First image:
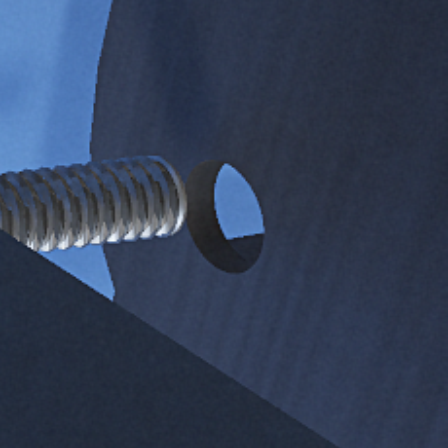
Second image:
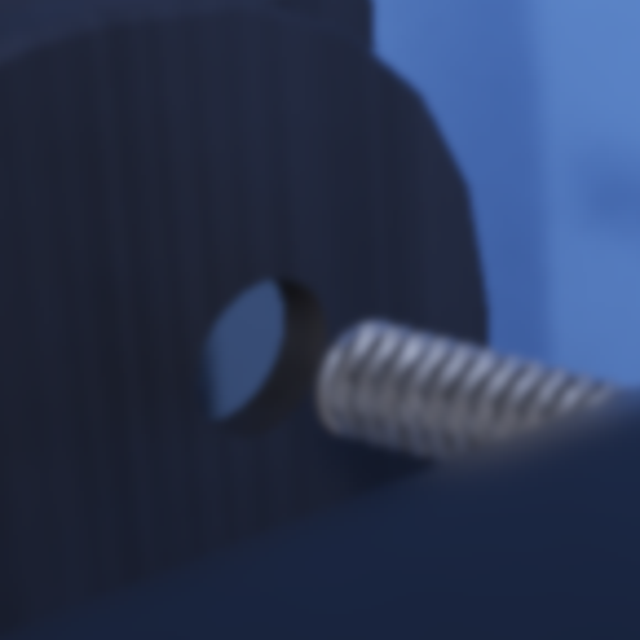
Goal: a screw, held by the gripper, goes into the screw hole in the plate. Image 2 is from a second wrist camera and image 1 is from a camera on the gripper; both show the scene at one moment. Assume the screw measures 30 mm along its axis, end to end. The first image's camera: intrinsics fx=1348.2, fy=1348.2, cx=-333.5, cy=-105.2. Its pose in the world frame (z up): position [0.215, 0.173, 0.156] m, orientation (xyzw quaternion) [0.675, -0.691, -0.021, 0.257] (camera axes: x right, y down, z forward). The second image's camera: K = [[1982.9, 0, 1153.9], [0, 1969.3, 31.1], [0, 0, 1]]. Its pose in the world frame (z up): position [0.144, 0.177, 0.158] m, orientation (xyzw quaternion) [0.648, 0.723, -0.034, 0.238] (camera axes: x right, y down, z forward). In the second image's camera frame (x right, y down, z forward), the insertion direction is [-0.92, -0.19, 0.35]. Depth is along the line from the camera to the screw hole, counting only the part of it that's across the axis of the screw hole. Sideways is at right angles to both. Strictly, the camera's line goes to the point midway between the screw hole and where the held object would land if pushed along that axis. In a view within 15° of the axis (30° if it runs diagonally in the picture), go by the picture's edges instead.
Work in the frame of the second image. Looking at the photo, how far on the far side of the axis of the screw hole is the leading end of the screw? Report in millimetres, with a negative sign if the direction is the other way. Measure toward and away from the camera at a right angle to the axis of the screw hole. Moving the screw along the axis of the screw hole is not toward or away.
2

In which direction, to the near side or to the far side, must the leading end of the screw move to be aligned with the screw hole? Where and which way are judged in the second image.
near side

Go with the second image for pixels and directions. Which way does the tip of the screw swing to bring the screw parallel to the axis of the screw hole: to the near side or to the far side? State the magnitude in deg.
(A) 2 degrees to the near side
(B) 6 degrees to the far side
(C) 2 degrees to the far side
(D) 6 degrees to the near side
C

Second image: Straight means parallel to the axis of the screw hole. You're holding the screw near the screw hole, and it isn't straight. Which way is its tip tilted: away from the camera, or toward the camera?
toward

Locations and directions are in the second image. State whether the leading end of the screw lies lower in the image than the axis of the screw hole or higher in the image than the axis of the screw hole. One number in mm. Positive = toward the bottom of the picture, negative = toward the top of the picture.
0

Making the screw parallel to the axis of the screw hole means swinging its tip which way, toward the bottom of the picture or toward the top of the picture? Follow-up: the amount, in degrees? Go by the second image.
up, 2 degrees

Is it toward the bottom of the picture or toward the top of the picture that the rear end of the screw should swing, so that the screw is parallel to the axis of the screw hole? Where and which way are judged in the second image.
down
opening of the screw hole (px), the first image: (221, 216)
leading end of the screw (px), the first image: (163, 194)
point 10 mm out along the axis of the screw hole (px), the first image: (47, 246)
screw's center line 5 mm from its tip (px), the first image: (74, 205)
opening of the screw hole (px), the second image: (264, 358)
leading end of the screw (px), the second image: (355, 376)
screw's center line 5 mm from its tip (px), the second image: (479, 408)
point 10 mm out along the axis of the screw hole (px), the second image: (505, 435)
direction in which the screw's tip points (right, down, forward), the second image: [-0.94, -0.16, 0.30]
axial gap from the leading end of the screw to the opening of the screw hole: 2 mm
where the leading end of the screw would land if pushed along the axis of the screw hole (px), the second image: (299, 358)
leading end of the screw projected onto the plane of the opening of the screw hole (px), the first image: (204, 187)
